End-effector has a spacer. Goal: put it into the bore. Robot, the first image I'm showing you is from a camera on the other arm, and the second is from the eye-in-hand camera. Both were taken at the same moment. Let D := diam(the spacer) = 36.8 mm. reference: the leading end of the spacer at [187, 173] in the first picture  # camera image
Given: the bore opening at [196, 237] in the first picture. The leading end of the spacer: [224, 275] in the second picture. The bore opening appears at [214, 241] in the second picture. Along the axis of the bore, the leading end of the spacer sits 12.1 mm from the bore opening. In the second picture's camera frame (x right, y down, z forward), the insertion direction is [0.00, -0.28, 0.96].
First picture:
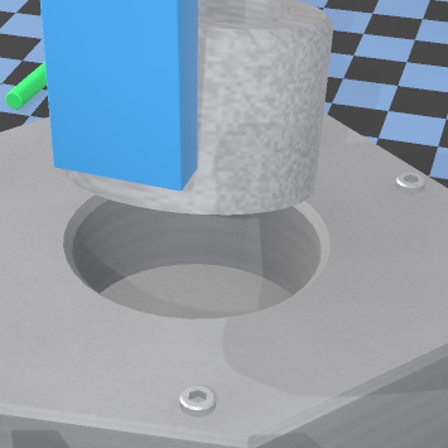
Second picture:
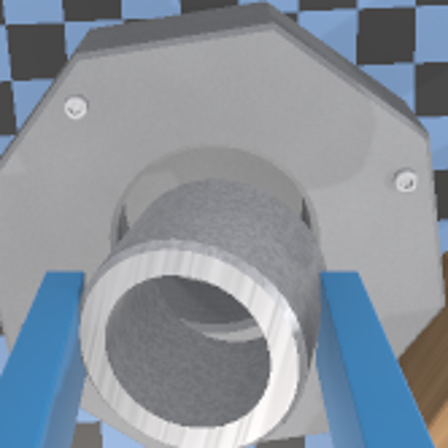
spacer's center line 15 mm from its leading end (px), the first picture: [196, 72]
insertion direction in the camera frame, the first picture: [0.03, 0.86, 0.52]
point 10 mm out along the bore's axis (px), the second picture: [215, 266]
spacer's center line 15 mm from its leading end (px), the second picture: [202, 320]
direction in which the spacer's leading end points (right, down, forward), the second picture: [0.26, -0.28, 0.92]
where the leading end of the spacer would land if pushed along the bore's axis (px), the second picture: [223, 244]
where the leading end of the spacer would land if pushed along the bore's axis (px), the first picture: [187, 242]
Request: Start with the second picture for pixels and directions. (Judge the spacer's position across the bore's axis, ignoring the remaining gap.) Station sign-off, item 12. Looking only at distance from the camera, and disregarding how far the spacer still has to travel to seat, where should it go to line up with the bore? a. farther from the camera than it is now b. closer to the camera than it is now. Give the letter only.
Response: b
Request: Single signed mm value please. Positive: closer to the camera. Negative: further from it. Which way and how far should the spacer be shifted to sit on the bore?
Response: 1
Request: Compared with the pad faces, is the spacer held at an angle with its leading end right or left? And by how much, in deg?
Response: 15° right
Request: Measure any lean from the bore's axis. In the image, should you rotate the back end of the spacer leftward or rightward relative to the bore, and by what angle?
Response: Rightward, 15°
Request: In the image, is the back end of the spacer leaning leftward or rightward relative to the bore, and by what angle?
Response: Leftward, 15°
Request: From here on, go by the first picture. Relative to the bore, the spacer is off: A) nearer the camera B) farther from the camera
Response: A
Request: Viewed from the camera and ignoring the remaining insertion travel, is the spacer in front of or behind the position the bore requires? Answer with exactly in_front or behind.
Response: in_front
